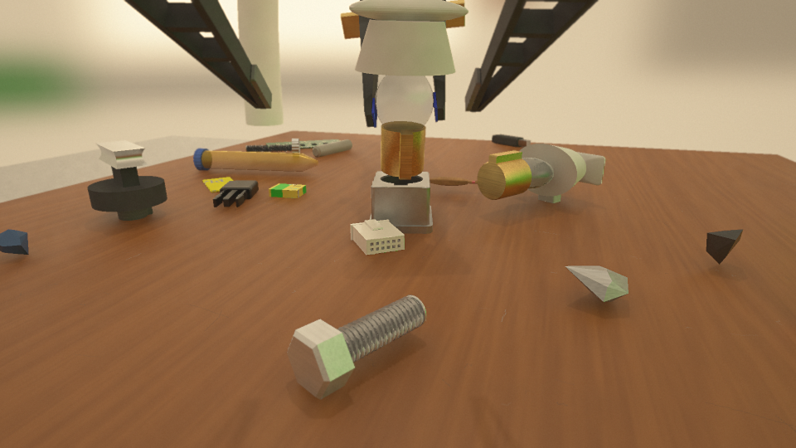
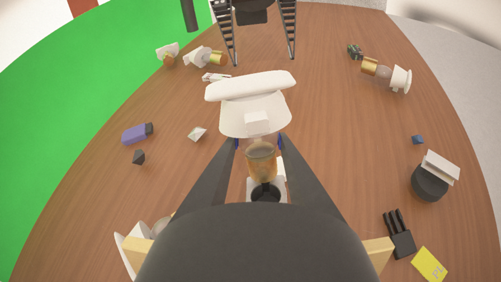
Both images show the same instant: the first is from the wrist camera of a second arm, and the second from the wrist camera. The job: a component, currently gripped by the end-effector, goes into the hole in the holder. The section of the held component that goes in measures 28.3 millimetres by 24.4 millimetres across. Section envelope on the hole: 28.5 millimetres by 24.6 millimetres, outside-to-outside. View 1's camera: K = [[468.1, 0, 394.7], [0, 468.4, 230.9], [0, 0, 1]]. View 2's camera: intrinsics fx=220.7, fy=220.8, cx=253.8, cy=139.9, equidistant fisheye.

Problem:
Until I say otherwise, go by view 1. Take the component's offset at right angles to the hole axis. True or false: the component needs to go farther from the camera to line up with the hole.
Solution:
True

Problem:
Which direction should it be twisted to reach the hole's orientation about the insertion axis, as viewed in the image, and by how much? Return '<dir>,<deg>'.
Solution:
clockwise,8

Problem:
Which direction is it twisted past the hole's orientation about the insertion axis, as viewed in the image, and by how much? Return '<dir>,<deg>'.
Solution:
counterclockwise,8

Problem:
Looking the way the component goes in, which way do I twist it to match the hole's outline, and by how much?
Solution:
Clockwise, 8°

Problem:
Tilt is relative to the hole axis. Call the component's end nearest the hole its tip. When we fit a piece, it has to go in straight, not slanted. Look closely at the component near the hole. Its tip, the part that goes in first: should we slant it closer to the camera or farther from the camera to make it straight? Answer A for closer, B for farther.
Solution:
A

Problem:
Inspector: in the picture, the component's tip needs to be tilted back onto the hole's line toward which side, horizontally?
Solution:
Right

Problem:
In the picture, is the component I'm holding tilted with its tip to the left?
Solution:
Yes

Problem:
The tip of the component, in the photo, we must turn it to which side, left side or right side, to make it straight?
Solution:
right
